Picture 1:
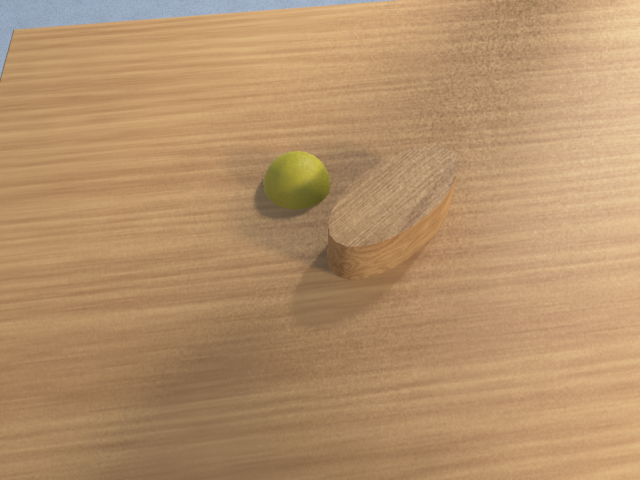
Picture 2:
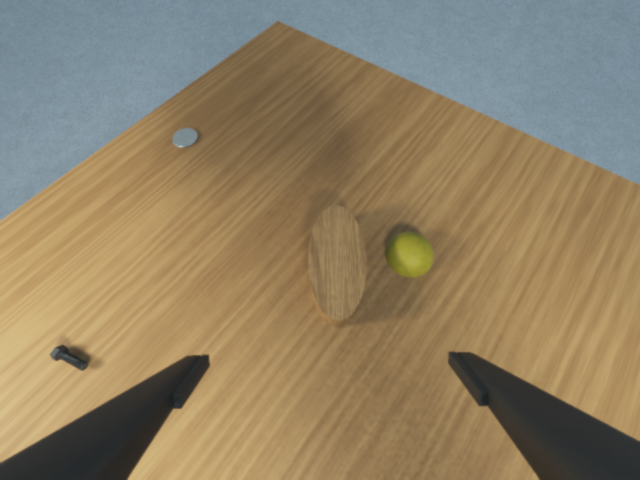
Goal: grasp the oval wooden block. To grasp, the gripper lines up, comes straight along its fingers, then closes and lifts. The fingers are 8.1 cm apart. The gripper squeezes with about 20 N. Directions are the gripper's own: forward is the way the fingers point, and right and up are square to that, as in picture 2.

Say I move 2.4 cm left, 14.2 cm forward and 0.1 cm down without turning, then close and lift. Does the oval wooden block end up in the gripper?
No

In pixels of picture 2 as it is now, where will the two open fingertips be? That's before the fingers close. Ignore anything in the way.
(244, 267) and (347, 266)

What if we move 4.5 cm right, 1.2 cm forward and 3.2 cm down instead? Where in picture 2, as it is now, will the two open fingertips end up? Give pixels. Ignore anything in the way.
(341, 419) and (551, 418)

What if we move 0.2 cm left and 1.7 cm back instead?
(181, 390) and (462, 387)

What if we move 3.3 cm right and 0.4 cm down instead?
(305, 368) and (544, 366)

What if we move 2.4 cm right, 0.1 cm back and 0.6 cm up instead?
(277, 344) and (522, 341)
